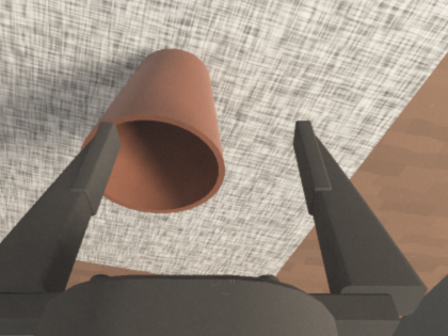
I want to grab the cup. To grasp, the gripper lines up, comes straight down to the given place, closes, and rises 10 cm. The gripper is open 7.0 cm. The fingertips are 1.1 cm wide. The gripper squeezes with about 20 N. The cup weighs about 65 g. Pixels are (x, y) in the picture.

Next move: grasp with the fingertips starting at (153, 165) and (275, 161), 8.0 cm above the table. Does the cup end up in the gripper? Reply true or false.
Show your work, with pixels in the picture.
Way in: clear.
The fingers overlap it by 0.6 cm from their tips.
Width at the pads: 0.5 cm
Once gripped, the pads press on it about 5° from head-on.
Weight: about 65 g
Center of mass: (165, 114), 3.8 cm horizontally from the middle of where it's gripped
The pads can hold that.
Answer: true
